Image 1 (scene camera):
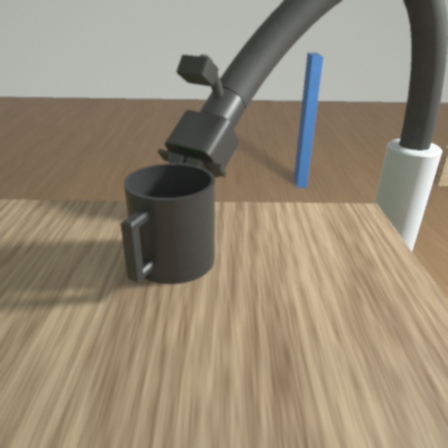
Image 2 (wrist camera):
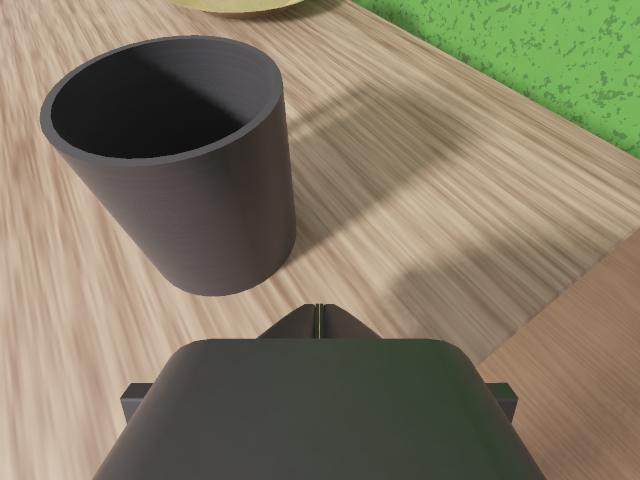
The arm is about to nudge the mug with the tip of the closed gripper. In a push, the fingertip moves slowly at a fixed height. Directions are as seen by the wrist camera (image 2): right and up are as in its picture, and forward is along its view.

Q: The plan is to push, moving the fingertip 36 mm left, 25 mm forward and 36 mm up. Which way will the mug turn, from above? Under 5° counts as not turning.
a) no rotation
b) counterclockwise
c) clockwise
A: a
